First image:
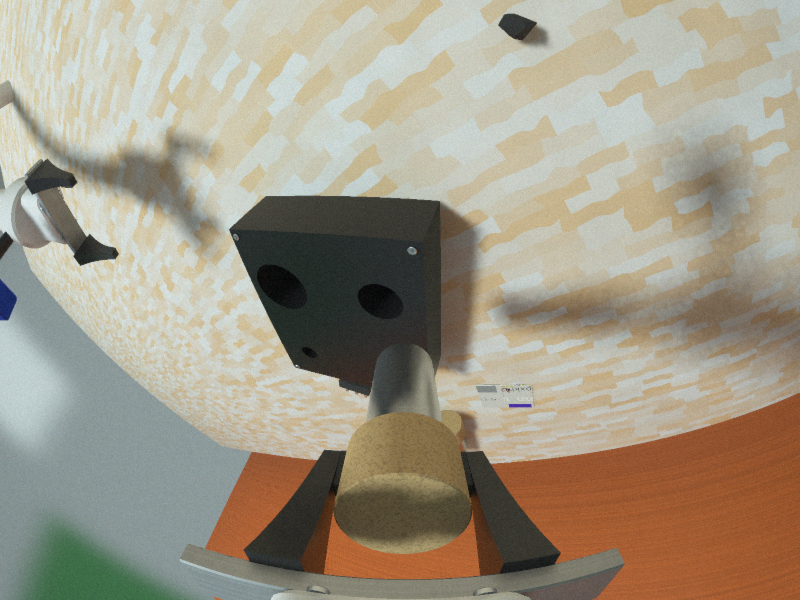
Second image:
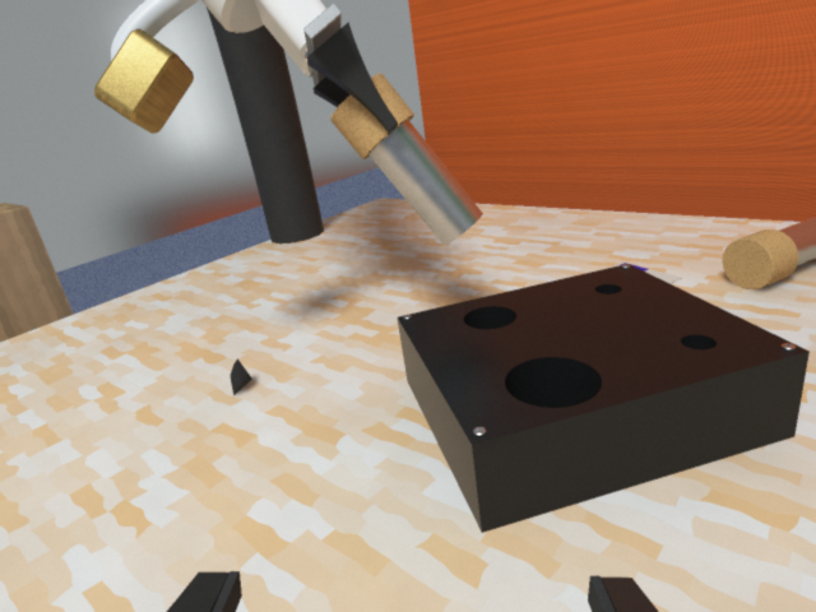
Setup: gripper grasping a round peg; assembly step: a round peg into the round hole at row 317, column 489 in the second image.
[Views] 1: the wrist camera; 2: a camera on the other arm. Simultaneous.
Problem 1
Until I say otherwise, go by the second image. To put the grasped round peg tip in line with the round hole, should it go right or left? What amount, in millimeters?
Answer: Right, 10.5 mm

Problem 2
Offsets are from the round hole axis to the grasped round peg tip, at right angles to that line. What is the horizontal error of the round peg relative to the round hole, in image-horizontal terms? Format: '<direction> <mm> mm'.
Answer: left 10.5 mm

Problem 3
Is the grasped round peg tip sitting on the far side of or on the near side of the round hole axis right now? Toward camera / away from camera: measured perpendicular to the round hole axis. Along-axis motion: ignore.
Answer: Far side

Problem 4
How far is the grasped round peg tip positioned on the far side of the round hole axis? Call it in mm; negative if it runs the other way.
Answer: 26.8

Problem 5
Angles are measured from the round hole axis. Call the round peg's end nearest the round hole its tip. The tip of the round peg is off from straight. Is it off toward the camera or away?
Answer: toward

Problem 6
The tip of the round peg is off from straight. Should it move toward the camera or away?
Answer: away
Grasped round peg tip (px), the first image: (404, 369)
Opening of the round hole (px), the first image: (380, 302)
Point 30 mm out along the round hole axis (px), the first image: (363, 338)
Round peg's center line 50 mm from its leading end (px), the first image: (403, 427)
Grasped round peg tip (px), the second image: (463, 229)
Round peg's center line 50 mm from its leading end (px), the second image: (408, 161)
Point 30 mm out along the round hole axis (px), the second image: (485, 268)
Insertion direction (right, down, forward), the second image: [0.14, 0.91, 0.40]
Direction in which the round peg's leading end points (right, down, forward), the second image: [0.64, 0.75, 0.17]
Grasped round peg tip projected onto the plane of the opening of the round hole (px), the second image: (470, 300)
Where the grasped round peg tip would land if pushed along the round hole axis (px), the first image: (425, 307)
